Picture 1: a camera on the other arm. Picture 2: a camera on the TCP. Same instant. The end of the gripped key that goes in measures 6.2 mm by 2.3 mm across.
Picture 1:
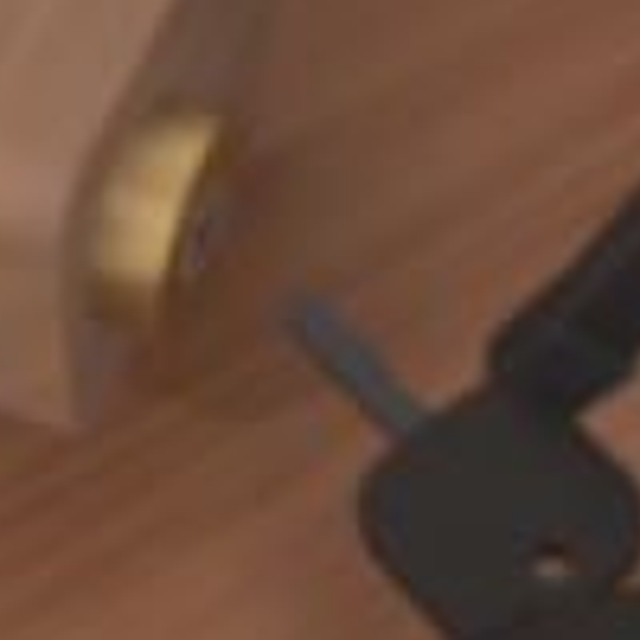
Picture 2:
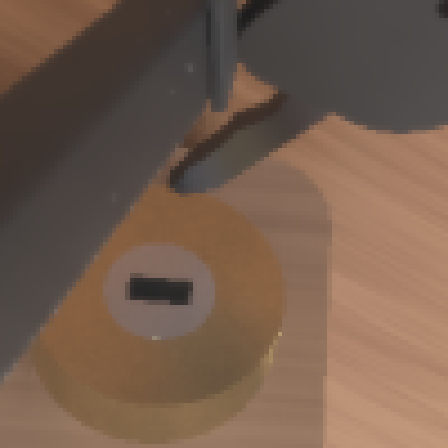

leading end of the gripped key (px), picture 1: (292, 293)
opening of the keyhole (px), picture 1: (204, 228)
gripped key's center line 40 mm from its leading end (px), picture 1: (526, 541)
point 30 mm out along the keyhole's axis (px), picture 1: (456, 310)
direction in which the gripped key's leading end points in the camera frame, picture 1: [-0.60, -0.54, 0.59]
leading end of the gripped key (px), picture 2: (176, 182)
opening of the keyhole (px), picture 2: (159, 290)
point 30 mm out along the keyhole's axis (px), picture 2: (183, 126)
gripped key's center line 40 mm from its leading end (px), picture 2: (427, 13)
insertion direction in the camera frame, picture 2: [-0.18, 0.66, 0.73]
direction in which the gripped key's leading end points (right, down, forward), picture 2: [-0.67, 0.46, 0.58]
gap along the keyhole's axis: 10.9 mm
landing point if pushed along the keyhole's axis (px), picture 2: (168, 238)
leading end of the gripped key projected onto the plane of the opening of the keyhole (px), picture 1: (204, 264)
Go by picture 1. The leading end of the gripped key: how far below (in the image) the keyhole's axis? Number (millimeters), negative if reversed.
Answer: 3.8
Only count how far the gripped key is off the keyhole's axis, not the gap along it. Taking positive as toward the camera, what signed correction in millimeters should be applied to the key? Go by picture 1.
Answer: +5.6 mm
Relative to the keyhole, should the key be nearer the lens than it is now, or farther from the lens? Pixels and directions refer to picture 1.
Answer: Nearer
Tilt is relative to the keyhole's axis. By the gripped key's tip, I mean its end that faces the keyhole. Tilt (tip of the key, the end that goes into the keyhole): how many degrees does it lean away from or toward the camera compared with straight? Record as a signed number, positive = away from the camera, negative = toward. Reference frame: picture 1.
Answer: 20°
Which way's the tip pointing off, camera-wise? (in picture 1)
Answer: Away from the camera.
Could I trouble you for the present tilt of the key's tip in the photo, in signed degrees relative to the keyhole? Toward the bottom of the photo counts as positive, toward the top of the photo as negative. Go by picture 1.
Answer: -25°
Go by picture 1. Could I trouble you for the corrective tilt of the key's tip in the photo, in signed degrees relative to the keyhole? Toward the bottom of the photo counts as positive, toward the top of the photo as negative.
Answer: +25°
